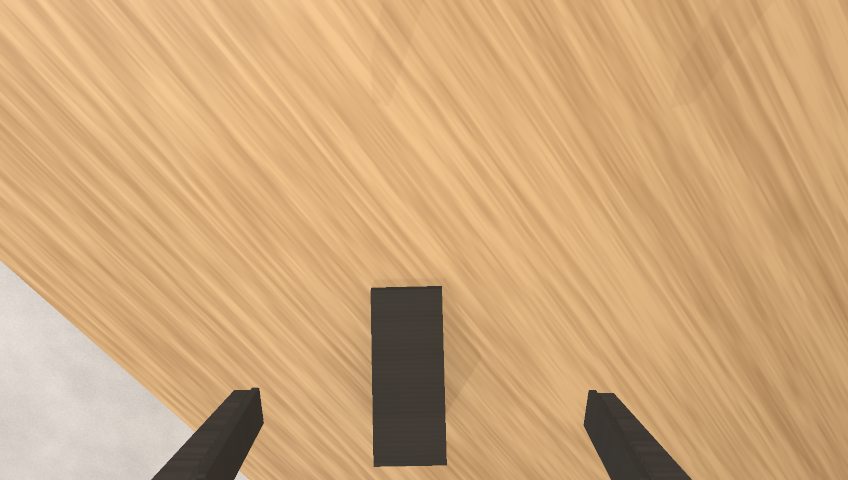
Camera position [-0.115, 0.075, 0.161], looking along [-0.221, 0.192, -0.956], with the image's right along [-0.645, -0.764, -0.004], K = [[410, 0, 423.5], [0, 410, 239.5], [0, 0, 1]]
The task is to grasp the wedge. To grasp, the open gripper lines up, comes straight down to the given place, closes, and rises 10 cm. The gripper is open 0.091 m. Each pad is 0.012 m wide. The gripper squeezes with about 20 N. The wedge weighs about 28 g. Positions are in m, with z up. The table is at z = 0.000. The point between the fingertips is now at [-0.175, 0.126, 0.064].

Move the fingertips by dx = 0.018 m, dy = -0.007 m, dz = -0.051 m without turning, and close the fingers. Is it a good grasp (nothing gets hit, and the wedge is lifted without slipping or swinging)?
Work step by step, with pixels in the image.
Open fingertips: [291, 275] and [525, 277]
Their height above the table: 0.012 m
Way in: clear.
Between the pads: nothing. They close 0.028 m to the side of it.
Answer: No

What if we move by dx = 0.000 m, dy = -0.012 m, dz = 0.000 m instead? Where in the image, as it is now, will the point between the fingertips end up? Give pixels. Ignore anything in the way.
[456, 382]

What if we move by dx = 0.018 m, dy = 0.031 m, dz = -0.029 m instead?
[323, 364]
